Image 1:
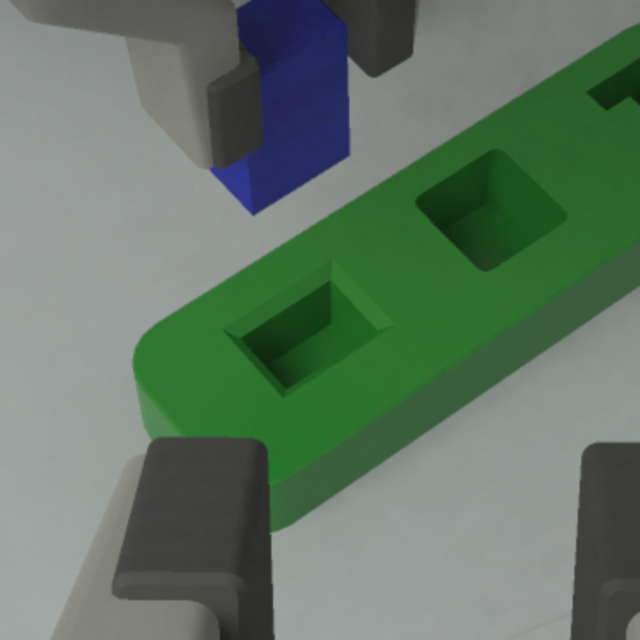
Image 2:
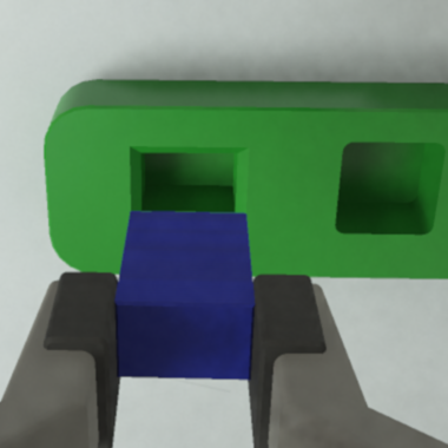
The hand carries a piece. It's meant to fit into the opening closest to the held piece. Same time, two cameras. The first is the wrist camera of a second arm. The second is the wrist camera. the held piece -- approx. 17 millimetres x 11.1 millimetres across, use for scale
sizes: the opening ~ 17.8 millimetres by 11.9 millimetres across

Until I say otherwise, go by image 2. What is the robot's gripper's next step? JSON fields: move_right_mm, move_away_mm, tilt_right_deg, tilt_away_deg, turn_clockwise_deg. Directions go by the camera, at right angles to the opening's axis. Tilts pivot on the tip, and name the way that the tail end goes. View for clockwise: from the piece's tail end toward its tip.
{"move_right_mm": 0.0, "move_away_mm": 5.9, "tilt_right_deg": 0, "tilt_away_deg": 1, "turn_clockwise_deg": 0}
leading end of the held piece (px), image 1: (278, 162)
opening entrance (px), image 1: (308, 327)
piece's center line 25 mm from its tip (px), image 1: (268, 40)
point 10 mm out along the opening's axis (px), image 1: (307, 290)
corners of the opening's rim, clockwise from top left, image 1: (239, 331), (330, 272), (377, 323), (285, 383)
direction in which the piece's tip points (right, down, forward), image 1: [0.00, 0.50, 0.87]
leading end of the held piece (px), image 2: (187, 245)
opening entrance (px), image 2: (188, 187)
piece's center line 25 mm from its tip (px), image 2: (184, 334)
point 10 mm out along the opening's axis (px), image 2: (188, 210)
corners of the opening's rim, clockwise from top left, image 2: (140, 156), (238, 157), (235, 216), (141, 215)
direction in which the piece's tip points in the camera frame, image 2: [0.03, -0.48, 0.88]
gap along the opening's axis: 35 mm
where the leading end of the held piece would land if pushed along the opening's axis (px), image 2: (189, 157)
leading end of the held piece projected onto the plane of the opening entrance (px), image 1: (285, 301)
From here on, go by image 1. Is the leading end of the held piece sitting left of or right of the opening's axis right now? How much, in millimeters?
left, 3 mm
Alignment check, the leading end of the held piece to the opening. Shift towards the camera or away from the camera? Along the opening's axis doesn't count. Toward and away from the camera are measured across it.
towards
